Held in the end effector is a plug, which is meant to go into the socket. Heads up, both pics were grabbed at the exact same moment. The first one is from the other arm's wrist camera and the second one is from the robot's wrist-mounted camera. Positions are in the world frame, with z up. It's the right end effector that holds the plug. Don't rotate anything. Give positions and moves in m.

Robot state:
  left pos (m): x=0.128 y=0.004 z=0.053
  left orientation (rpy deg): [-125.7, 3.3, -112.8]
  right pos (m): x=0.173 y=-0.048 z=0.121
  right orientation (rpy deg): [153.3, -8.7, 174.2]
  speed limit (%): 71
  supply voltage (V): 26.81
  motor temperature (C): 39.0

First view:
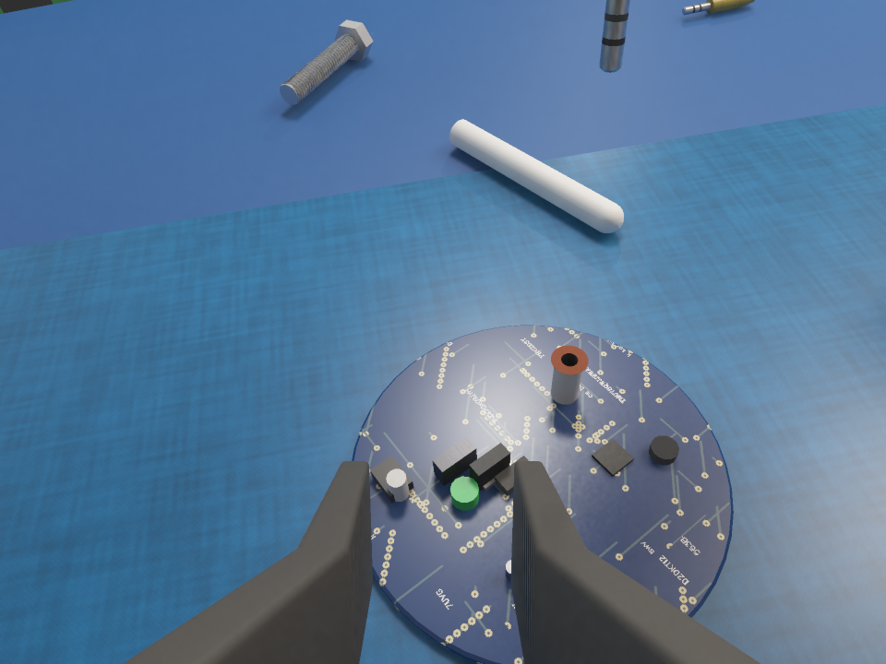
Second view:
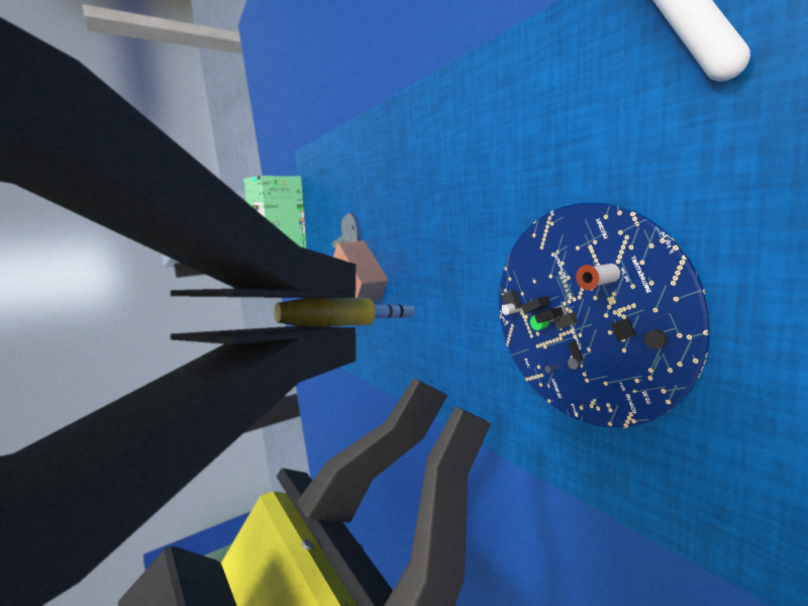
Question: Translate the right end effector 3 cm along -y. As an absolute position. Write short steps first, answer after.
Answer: Now at x=0.173 y=-0.048 z=0.121
Move by x=0.000 y=-0.030 z=0.000
x: 0.173 + 0.000 = 0.173
y: -0.048 - 0.030 = -0.078
z: 0.121 + 0.000 = 0.121
Answer: x=0.173 y=-0.078 z=0.121
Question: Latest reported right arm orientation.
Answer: [153.3, -8.7, 174.2]
